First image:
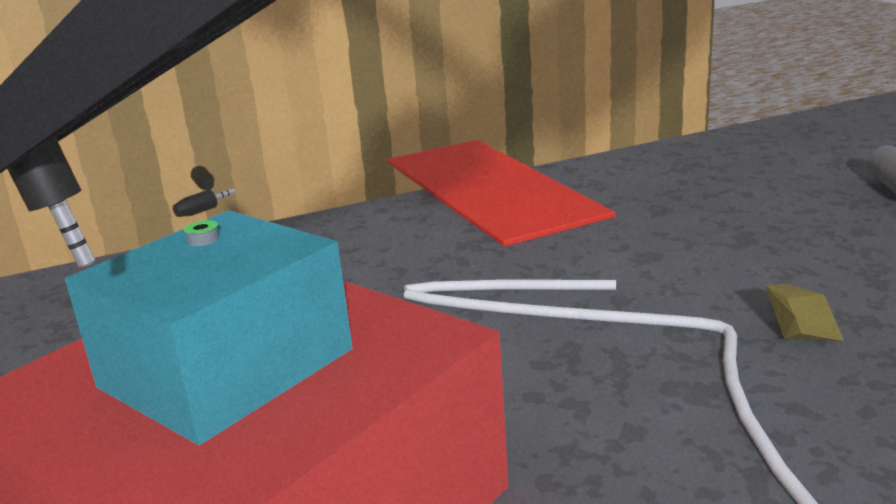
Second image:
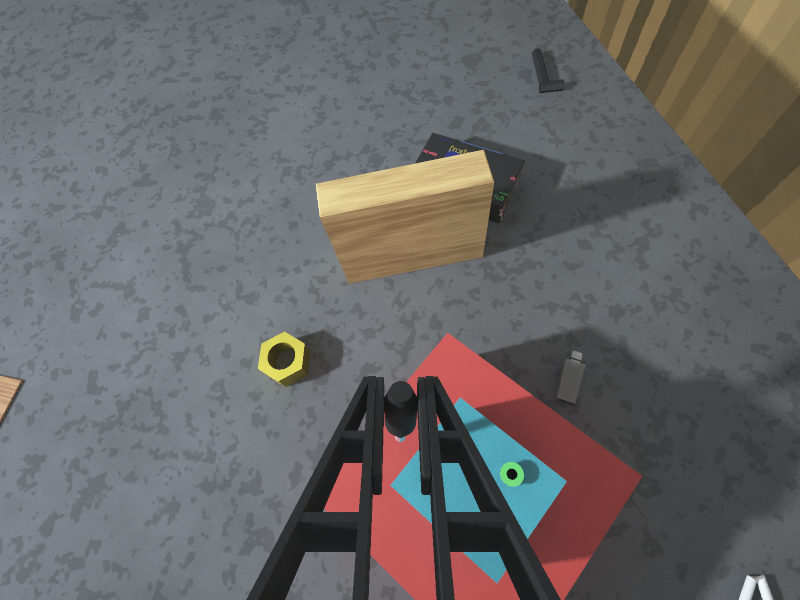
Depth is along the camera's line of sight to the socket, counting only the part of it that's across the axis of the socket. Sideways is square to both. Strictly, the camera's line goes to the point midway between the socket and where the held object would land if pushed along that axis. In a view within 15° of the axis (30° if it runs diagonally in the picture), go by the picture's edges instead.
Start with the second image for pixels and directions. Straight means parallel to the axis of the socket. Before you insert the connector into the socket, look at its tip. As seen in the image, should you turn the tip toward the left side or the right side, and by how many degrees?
The right side, 5 degrees

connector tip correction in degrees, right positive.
5

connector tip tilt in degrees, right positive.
-5

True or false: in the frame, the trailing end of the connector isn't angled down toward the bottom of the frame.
True

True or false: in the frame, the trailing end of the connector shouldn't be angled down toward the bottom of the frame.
False

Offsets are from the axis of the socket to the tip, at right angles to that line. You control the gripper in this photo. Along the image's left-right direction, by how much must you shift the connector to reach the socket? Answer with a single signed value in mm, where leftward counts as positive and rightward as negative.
-38.5 mm

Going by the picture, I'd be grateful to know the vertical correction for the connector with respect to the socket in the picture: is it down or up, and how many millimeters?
Down, 11.7 mm

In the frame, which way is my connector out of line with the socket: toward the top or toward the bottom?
top
